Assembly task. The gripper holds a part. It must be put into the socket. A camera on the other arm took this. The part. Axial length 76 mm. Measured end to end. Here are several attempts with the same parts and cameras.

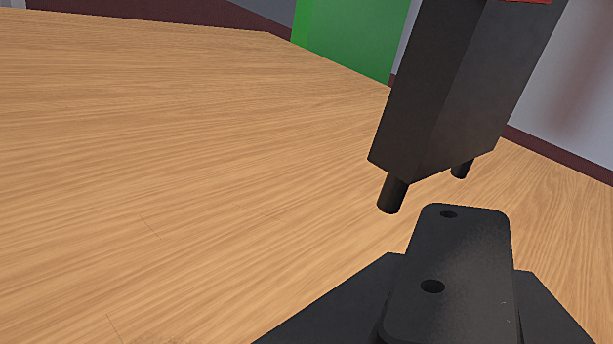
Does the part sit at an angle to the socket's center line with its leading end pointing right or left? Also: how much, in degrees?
18° left
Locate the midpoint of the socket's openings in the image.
(442, 244)
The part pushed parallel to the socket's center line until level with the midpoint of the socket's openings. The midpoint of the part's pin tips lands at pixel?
(423, 241)

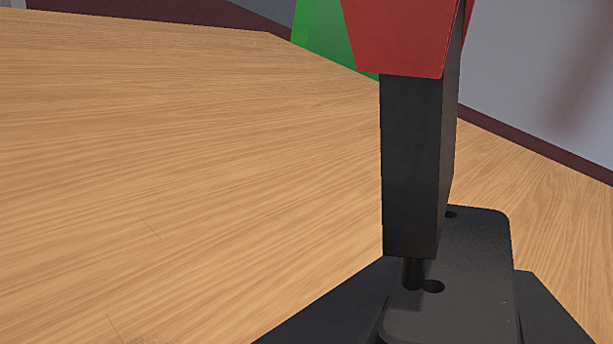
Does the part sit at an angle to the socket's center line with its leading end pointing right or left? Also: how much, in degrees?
3° right
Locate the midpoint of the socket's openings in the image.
(442, 244)
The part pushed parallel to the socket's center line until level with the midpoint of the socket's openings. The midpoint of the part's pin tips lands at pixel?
(424, 251)

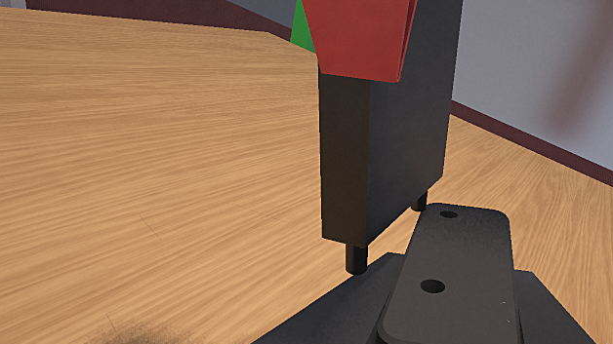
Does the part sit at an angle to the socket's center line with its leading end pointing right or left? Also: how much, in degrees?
1° left
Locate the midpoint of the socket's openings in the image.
(442, 244)
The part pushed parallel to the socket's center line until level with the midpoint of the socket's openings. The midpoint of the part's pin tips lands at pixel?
(391, 236)

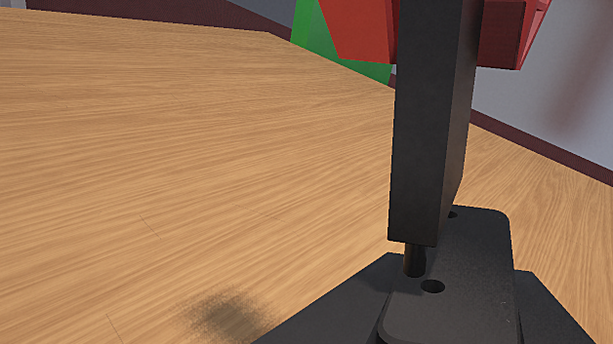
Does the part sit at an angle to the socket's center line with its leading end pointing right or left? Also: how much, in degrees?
0°
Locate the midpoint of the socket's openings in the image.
(442, 244)
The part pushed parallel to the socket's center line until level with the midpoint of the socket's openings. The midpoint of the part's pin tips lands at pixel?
(428, 242)

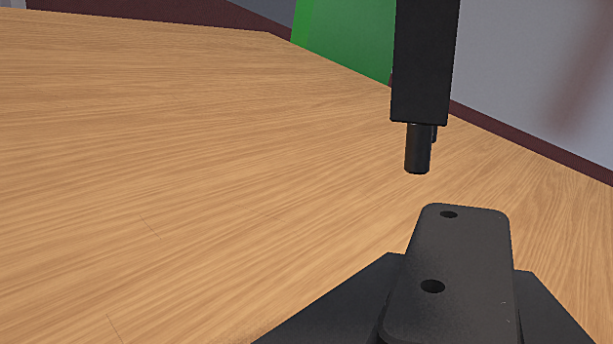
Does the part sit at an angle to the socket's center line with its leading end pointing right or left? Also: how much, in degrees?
0°
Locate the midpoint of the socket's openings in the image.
(442, 244)
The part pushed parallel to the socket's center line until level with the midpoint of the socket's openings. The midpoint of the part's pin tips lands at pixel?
(416, 241)

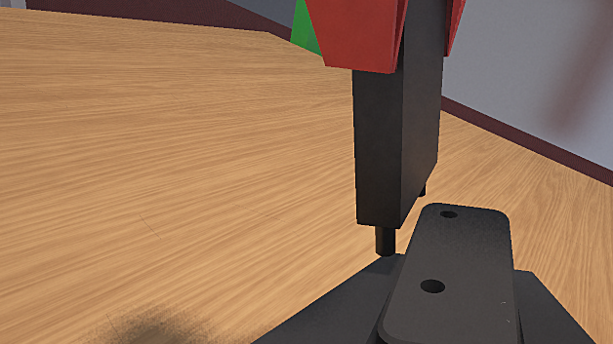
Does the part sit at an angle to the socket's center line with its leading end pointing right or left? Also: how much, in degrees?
2° right
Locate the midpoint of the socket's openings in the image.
(442, 244)
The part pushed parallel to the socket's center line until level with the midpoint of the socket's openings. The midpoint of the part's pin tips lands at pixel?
(403, 223)
